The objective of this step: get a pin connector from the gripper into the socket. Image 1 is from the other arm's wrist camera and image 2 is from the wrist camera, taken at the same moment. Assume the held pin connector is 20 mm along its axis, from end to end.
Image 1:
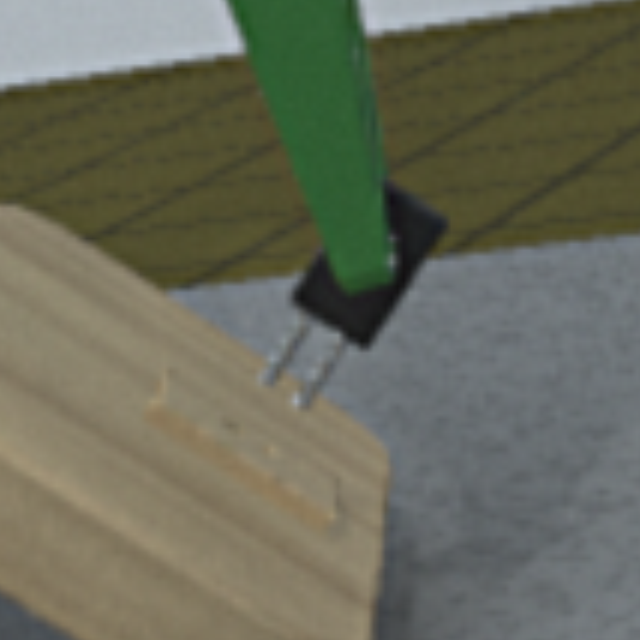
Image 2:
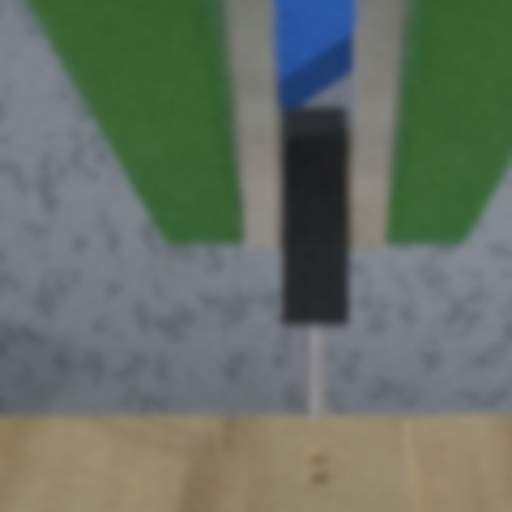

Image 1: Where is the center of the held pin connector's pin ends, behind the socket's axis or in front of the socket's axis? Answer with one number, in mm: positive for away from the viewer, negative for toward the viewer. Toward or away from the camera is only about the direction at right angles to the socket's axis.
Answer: -0.1
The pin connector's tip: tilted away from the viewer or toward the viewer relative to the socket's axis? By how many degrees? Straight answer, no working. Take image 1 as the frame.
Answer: 0 deg
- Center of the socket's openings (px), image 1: (251, 439)
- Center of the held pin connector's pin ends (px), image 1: (282, 394)
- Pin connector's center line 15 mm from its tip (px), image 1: (377, 247)
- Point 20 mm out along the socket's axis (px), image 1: (377, 244)
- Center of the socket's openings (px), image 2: (314, 466)
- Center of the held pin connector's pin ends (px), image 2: (316, 405)
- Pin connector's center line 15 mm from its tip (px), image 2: (315, 197)
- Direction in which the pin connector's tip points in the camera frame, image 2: [0.01, 0.84, 0.54]
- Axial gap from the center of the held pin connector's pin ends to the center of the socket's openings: 4.8 mm
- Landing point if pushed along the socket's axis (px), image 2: (316, 465)
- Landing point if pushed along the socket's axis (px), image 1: (253, 440)
